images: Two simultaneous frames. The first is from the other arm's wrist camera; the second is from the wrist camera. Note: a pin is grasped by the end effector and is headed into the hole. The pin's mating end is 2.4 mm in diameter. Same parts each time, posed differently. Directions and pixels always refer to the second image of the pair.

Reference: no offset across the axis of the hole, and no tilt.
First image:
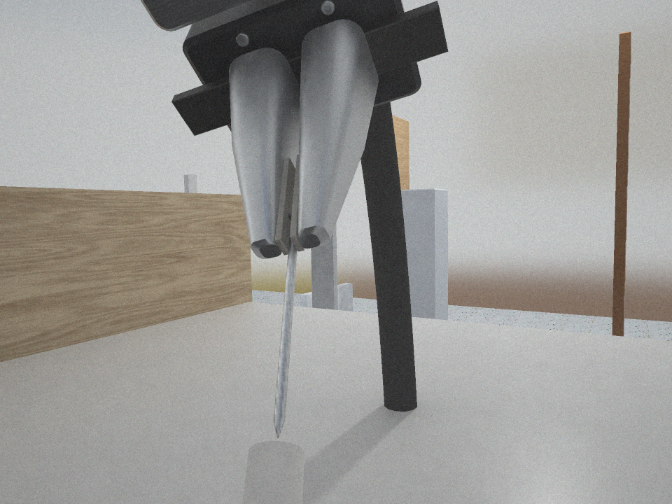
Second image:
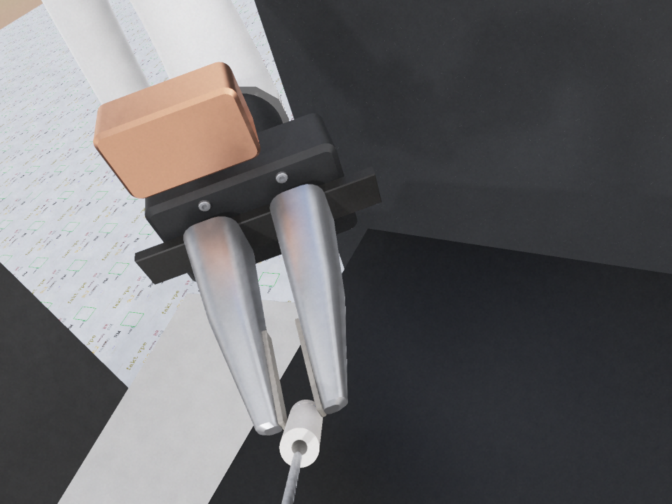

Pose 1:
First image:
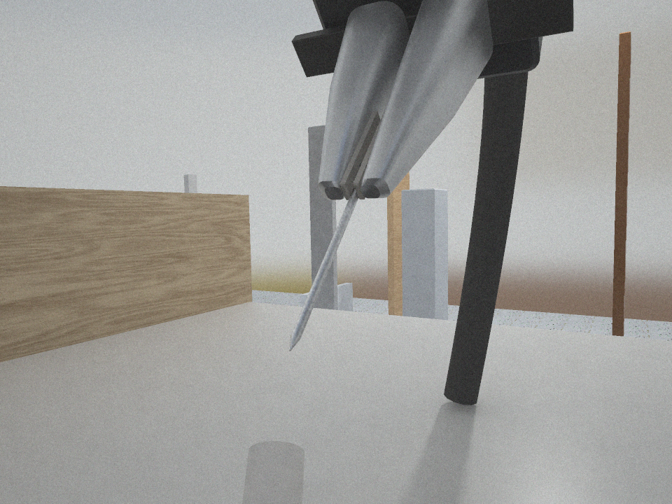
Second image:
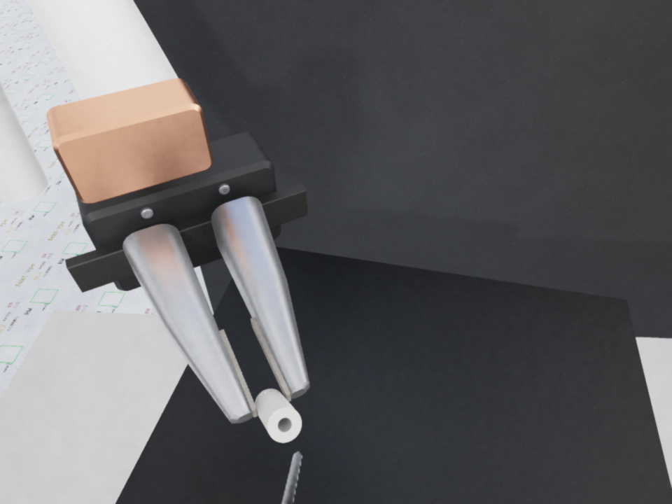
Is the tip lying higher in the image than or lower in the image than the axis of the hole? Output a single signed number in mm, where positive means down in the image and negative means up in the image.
0.5
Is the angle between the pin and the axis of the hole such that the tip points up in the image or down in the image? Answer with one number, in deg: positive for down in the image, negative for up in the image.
-2
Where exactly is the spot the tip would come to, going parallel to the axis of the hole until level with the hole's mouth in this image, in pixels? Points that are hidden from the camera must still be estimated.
(281,426)
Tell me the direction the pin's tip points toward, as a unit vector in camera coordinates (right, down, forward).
[0.01, 0.00, 1.00]

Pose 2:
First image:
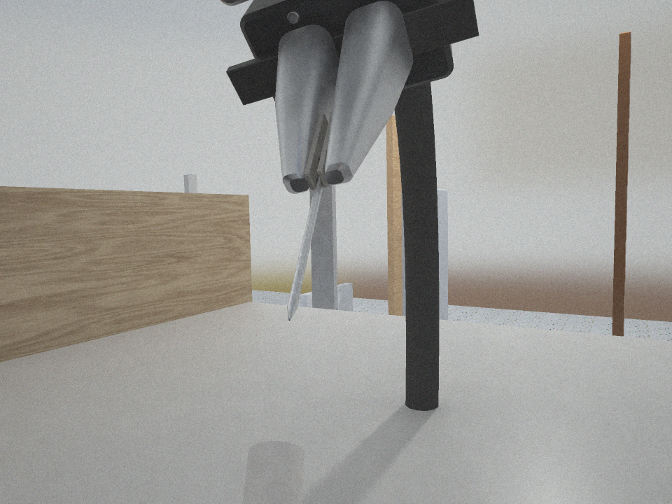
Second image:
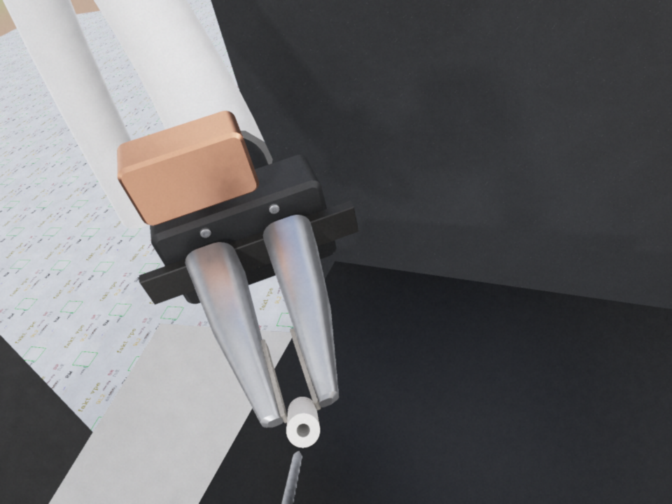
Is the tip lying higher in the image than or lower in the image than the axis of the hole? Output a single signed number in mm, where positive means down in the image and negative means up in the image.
-2.2
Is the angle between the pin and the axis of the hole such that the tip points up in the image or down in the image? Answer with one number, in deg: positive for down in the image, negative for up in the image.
-5
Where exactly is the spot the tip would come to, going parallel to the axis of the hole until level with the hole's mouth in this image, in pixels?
(298,423)
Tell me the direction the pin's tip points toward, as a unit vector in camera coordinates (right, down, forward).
[0.01, 0.00, 1.00]
